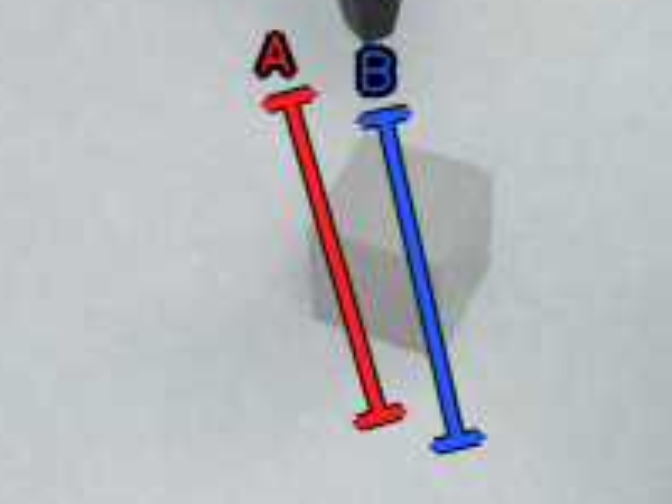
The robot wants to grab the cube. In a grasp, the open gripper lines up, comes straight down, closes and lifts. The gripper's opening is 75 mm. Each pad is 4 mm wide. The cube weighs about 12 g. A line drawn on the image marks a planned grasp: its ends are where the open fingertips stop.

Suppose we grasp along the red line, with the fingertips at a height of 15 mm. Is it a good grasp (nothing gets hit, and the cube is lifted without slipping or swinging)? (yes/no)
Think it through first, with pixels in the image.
Open fingertips: (289, 99) and (380, 417)
Way in: clear.
The fingers overlap it by 9 mm from their tips.
They meet a corner or a slope.
That's too steep for friction to hold.
Answer: no
